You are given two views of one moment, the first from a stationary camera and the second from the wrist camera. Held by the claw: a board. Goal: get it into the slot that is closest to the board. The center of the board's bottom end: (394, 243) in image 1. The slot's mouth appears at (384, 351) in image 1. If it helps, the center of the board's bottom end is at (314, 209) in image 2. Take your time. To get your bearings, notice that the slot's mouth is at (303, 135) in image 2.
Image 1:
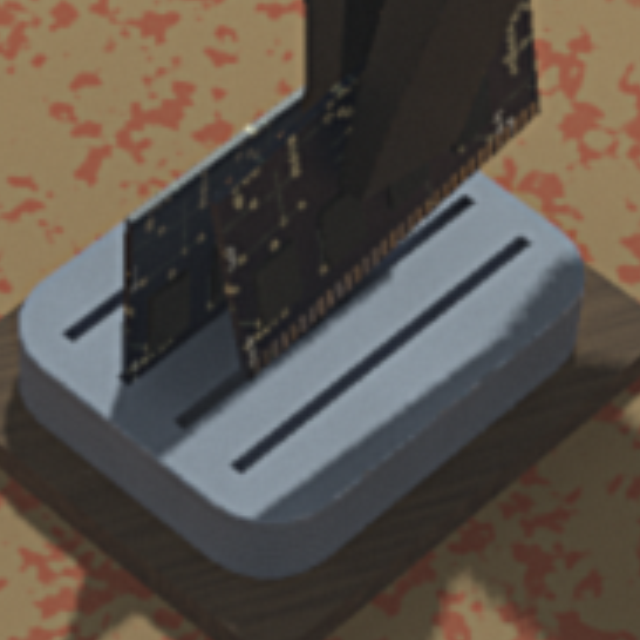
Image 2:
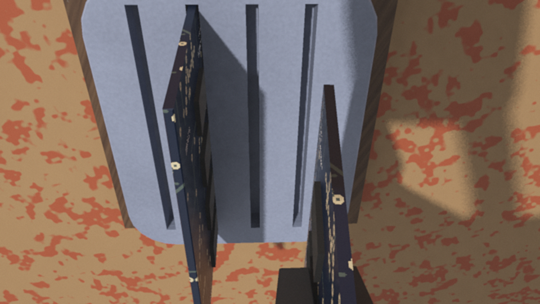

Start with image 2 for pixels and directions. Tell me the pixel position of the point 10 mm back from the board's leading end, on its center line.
(315, 252)

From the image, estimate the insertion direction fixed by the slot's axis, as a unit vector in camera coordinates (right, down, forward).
[-0.04, -0.63, 0.78]

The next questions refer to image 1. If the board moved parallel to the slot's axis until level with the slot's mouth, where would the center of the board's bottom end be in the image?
(384, 351)

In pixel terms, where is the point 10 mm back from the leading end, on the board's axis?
(388, 202)

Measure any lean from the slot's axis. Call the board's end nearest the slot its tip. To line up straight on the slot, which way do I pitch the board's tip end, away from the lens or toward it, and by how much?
Toward the lens, 4.1°

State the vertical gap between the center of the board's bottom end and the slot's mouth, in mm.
25.4

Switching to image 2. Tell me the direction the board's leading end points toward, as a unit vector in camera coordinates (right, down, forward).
[0.03, -0.73, 0.68]

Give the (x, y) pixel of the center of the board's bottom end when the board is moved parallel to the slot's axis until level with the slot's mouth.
(302, 135)

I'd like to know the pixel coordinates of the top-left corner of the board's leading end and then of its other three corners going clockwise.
(322, 89), (333, 89), (308, 283), (302, 283)

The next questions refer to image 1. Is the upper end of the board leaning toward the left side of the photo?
Yes

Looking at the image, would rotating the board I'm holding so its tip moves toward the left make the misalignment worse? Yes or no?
No

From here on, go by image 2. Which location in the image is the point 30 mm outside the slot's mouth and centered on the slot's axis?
(316, 226)

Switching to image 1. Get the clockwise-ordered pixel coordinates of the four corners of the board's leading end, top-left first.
(247, 372), (527, 112), (535, 117), (255, 378)

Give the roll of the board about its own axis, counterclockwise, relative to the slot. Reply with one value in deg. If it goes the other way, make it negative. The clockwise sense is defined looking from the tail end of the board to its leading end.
0.5
